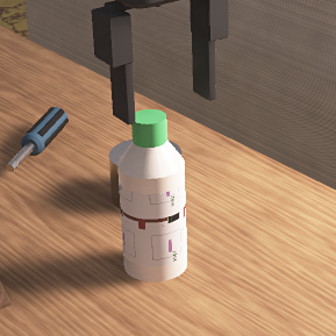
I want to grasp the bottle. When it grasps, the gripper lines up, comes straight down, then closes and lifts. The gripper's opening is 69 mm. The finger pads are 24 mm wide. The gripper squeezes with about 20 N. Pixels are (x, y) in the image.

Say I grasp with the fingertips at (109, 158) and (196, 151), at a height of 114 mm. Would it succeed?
No.
